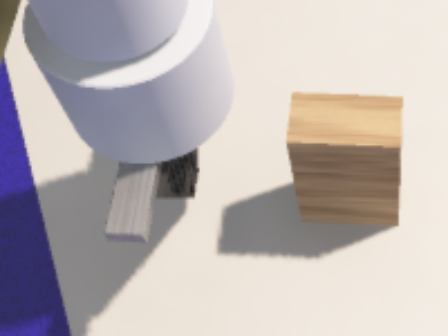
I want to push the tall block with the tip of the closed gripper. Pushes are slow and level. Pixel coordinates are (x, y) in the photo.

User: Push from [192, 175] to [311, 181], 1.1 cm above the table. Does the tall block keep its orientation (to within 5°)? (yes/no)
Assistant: yes
